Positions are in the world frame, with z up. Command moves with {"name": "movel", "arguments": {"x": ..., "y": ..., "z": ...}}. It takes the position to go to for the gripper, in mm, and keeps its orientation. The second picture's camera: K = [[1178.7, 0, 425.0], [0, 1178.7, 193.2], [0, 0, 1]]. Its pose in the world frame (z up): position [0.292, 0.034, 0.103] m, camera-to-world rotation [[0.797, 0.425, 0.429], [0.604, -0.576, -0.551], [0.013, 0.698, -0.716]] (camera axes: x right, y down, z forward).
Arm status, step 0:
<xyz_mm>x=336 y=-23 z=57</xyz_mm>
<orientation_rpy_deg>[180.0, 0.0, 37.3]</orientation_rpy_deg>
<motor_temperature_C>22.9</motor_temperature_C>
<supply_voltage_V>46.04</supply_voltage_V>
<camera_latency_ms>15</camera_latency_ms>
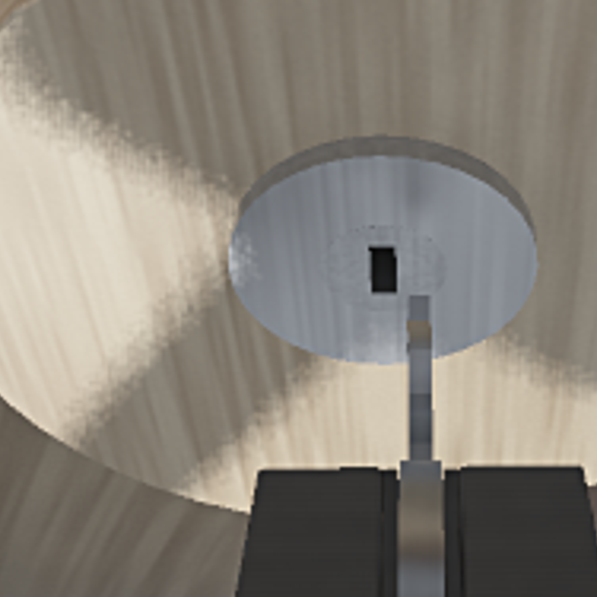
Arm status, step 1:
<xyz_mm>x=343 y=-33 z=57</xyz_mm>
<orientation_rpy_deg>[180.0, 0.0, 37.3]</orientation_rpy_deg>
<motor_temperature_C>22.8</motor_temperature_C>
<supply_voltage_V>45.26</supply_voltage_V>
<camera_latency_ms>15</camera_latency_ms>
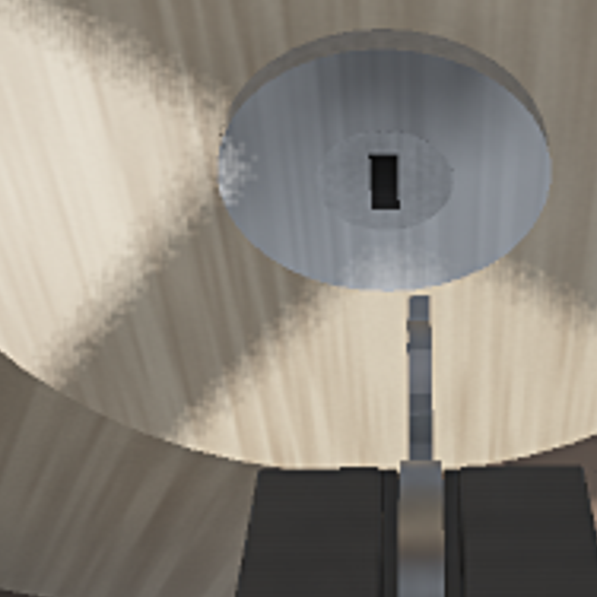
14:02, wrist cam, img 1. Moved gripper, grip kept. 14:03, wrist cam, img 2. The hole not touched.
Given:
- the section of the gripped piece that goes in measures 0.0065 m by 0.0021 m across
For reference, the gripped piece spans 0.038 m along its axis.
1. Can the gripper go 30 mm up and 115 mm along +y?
{"name": "movel", "arguments": {"x": 343, "y": 82, "z": 87}}
